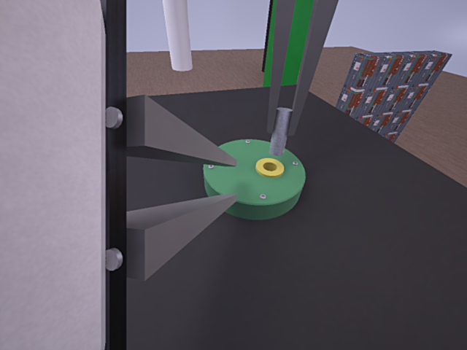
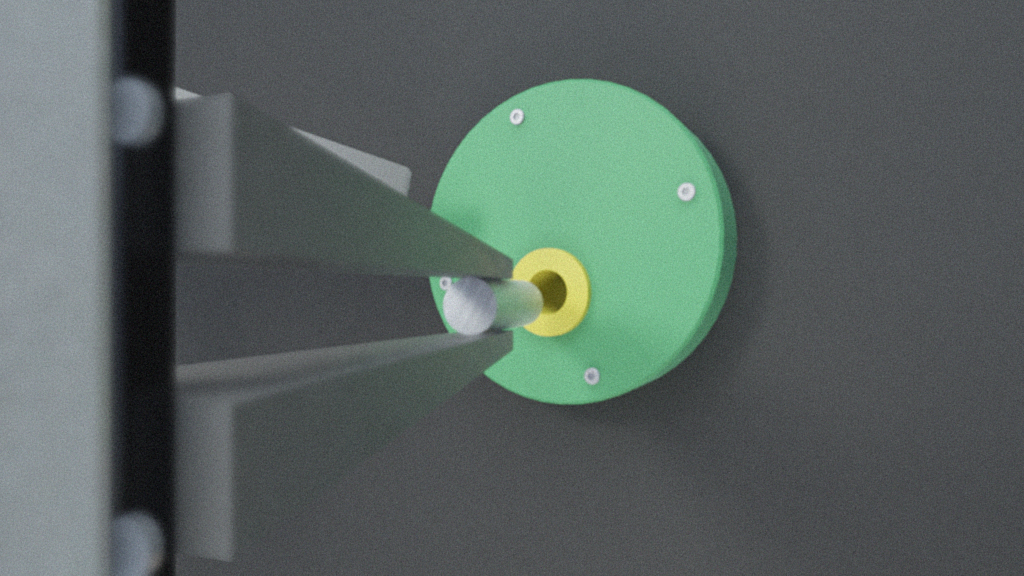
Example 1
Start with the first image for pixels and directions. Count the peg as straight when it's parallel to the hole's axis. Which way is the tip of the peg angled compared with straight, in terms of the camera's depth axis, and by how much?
Toward the camera, 11°
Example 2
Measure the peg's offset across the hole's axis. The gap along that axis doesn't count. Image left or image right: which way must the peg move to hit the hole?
Image left
